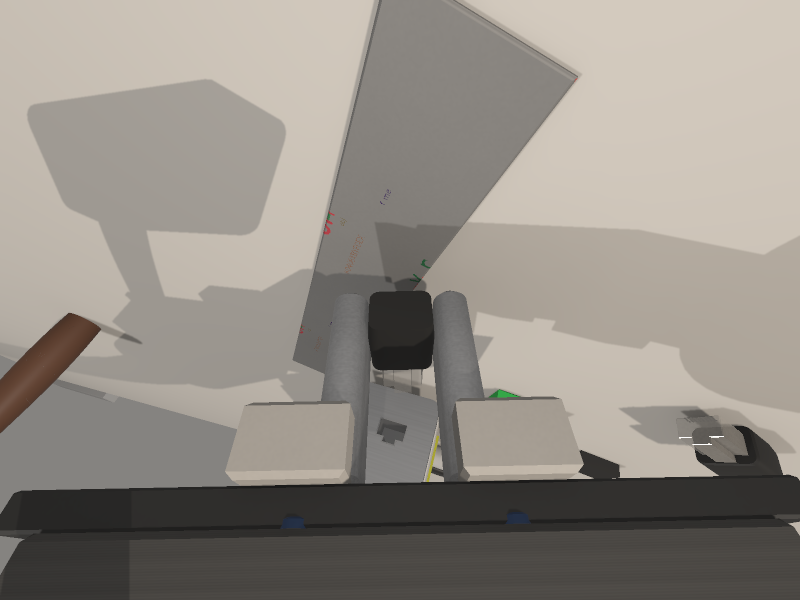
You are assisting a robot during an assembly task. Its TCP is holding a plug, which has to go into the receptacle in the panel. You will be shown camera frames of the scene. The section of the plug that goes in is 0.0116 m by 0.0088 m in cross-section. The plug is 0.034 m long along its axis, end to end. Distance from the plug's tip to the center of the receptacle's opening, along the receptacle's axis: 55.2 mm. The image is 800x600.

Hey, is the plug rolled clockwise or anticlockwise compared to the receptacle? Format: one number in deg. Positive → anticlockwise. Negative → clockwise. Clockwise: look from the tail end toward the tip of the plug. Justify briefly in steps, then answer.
Across its tip, its midline runs from (384, 376) to (421, 376)
Matched to the receptacle, that would run from (385, 371) to (420, 381)
So it's rolled about 18° anticlockwise
Answer: 18

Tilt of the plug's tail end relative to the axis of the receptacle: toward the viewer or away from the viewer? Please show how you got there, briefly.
Tip at (402, 376)
30 mm back along its center line: (400, 318)
If it were straight, that would be at (398, 327)
The difference has a component of 8.4 px away from the viewer
At about 3.52 px/mm, that's 8.4 / 3.52 = 2.4 mm
Its tail end leans asin(2.4 / 30) = 5° that way, so its tip points toward the viewer
Answer: Away

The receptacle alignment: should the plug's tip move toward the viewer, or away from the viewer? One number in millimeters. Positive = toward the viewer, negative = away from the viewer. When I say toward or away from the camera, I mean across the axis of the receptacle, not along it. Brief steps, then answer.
Tip at (402, 376), receptacle at (391, 429)
Gap along the axis ≈ 55.2 mm
Pushed straight in, it lands at (407, 425)
Its miss has a component of 1.2 px away from the viewer
Scale that way ≈ 2.32 px/mm
Offset = 1.2 / 2.32 = 0.5 mm
Answer: 0.5

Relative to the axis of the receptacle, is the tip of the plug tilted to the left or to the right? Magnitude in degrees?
Left, 2°

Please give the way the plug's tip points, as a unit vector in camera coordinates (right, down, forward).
[0.02, 0.65, 0.76]

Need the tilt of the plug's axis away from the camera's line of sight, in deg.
28°

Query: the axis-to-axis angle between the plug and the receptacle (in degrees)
5°
